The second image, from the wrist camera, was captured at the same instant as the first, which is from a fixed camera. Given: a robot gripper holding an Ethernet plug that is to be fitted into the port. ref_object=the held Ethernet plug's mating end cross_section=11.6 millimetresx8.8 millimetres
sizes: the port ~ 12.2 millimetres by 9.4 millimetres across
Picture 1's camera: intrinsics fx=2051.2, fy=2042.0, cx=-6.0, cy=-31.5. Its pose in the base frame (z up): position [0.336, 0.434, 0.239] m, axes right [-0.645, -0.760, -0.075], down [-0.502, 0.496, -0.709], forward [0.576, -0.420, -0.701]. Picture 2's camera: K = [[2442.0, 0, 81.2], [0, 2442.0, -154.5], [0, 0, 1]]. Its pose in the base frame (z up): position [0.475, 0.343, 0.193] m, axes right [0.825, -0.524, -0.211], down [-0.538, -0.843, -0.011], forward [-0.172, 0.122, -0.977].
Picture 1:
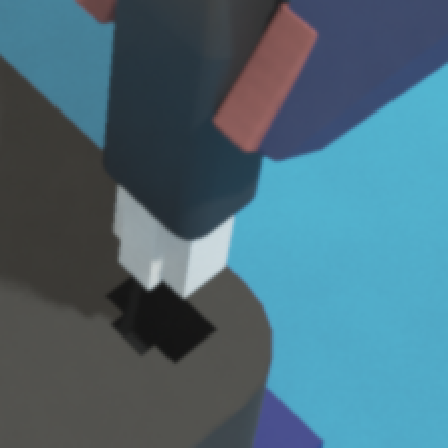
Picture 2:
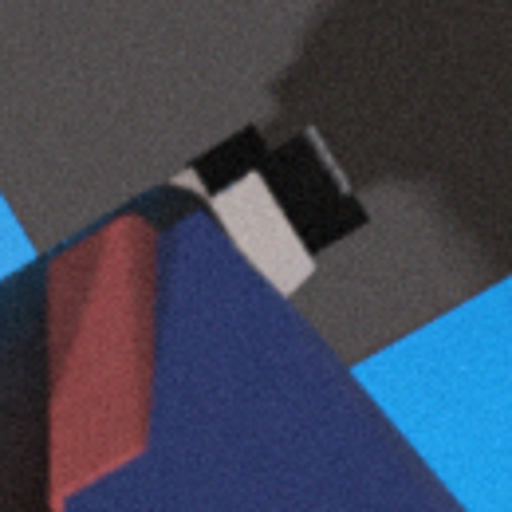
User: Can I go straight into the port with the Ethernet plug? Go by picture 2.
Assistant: Yes. It's lined up and straight, so push it straight in.
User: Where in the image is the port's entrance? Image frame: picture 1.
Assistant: [160, 312]
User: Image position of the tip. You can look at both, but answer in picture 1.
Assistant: [168, 250]
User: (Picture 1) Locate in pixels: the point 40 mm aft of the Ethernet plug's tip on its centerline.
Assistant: [198, 37]
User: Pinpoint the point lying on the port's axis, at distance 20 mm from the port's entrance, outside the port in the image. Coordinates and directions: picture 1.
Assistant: [173, 222]
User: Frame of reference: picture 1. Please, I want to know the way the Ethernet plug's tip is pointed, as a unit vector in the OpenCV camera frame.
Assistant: [-0.01, 0.64, 0.77]
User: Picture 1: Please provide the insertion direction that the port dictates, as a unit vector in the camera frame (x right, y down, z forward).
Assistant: [-0.01, 0.64, 0.77]
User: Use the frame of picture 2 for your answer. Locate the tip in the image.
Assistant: [207, 266]
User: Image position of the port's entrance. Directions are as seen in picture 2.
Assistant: [265, 219]
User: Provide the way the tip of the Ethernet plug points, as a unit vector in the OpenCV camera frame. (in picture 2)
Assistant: [0.31, -0.06, 0.95]
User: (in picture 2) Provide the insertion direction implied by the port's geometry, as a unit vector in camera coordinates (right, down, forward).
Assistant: [0.31, -0.06, 0.95]
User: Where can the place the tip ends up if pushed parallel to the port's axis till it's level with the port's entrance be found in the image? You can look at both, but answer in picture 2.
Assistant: [264, 218]
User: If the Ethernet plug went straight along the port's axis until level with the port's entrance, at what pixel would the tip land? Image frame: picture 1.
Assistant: [160, 313]
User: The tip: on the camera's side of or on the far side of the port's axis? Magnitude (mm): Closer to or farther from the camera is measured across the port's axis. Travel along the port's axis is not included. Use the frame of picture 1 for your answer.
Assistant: 0.0 mm
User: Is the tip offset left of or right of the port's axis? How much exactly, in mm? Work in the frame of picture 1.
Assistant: left, 0.1 mm
